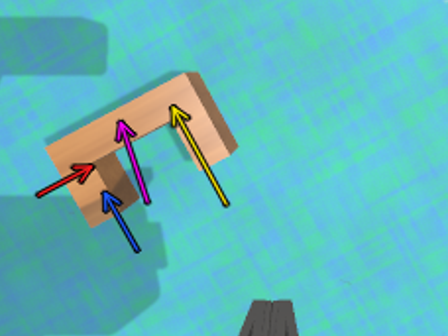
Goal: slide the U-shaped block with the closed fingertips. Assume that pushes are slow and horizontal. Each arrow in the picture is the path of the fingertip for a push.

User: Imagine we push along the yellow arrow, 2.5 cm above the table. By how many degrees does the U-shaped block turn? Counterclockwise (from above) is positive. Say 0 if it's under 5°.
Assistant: 34
